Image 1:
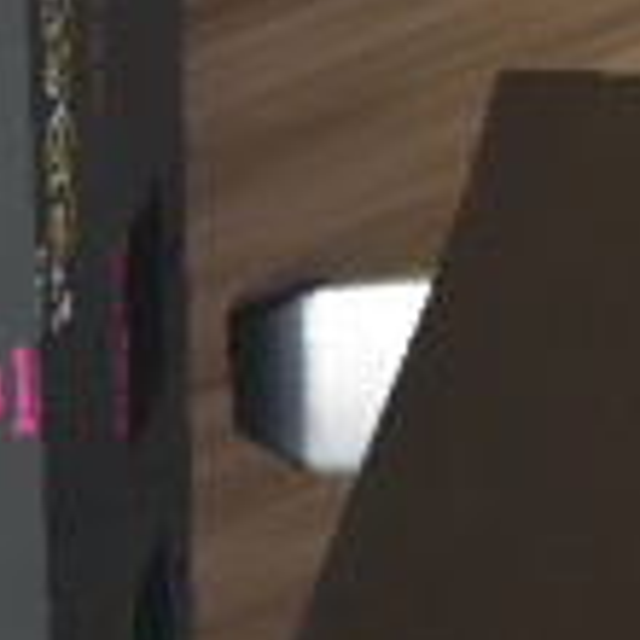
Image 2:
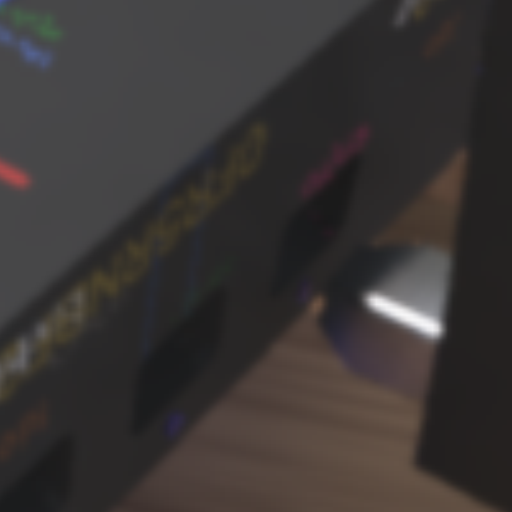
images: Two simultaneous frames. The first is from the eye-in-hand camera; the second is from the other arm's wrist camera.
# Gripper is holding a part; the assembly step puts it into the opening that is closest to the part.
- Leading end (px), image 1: (236, 363)
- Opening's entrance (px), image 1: (145, 313)
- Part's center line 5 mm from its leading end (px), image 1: (331, 356)
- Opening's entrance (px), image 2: (316, 225)
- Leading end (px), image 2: (337, 284)
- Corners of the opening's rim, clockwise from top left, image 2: (284, 221), (363, 145), (344, 228), (268, 305)
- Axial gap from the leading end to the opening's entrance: 4 mm
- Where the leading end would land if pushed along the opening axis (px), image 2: (291, 259)
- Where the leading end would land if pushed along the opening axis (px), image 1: (152, 361)
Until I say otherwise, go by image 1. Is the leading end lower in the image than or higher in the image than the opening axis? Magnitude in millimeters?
Lower, 2 mm
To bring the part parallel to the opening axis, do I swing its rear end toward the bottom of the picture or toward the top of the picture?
Down
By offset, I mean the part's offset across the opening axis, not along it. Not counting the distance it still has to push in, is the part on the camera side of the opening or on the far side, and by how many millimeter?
On the far side, 3 mm.
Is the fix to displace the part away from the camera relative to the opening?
No
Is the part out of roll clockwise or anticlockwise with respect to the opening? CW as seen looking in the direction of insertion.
Clockwise
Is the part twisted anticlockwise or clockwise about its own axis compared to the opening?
Clockwise
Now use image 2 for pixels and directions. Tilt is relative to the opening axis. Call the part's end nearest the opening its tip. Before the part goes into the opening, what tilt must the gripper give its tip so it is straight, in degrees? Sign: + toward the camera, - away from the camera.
-5°
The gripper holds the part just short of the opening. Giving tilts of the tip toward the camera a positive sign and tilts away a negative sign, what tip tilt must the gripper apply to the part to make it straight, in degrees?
-5°
